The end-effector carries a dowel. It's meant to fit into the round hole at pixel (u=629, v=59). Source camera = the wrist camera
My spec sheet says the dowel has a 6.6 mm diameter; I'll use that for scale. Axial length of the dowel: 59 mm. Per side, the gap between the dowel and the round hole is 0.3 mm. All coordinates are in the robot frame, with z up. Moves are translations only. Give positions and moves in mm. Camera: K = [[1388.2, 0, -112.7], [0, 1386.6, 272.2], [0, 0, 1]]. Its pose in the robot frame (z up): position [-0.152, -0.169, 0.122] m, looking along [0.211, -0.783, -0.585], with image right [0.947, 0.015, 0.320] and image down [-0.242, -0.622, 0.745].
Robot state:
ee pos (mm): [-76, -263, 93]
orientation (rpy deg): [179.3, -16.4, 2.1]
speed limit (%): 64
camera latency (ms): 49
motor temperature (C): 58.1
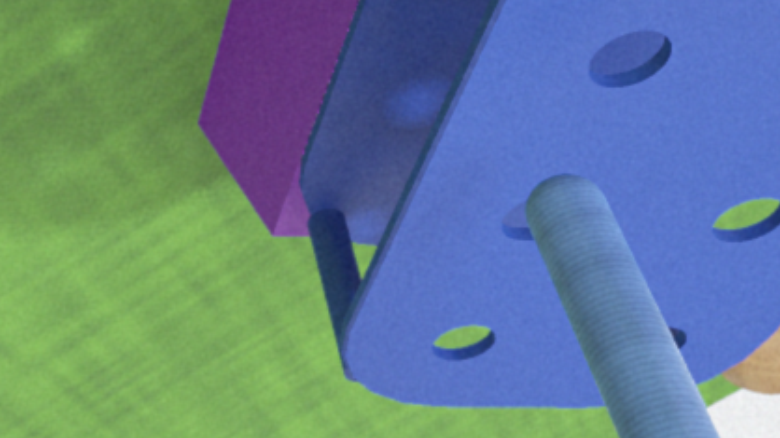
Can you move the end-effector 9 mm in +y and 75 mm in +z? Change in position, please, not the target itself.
[0, 9, 75]
